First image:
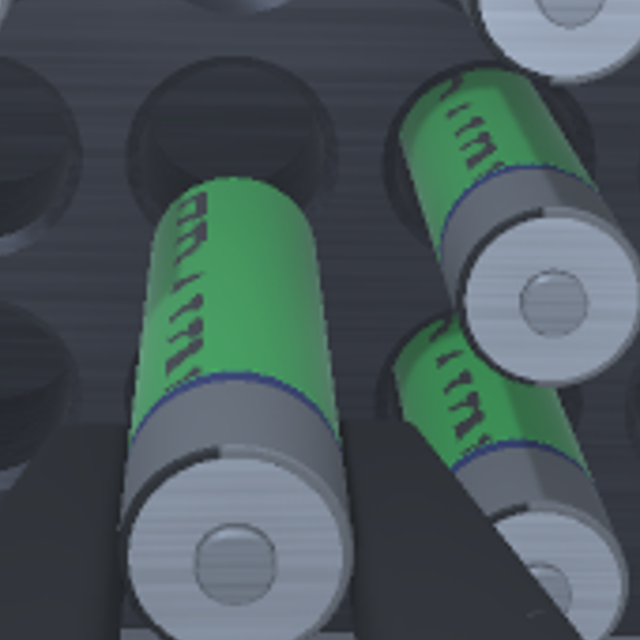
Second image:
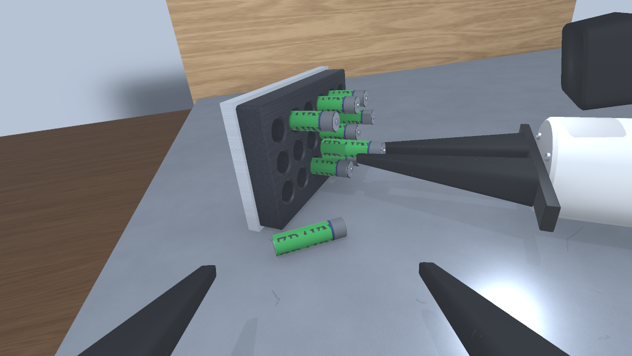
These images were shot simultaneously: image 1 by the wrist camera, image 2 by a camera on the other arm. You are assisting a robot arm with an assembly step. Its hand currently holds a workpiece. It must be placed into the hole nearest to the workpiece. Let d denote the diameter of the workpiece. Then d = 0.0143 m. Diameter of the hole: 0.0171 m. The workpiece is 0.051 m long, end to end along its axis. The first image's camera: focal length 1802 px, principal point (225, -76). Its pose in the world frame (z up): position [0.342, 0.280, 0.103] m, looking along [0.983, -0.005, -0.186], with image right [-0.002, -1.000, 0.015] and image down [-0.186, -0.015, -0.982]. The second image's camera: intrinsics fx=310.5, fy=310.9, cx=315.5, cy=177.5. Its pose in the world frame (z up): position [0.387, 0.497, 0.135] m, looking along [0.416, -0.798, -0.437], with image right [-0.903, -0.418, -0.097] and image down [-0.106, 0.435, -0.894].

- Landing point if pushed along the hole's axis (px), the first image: (233, 216)
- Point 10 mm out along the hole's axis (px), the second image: (323, 140)
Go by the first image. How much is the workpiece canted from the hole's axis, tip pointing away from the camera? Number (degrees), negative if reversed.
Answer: 0
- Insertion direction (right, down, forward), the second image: [-0.90, -0.11, 0.42]
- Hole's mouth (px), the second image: (312, 140)
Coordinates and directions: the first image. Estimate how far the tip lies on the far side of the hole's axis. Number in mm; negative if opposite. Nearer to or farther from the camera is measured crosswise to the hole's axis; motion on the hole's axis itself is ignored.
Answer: 6
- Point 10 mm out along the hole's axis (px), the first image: (233, 195)
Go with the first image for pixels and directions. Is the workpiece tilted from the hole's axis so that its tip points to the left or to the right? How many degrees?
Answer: 0°
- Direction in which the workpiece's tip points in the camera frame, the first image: [0.00, -0.18, 0.98]
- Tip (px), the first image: (233, 254)
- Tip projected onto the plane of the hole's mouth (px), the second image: (313, 146)
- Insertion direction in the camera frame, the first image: [0.00, -0.19, 0.98]
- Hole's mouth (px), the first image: (232, 159)
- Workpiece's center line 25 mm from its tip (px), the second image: (352, 149)
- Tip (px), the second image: (323, 146)
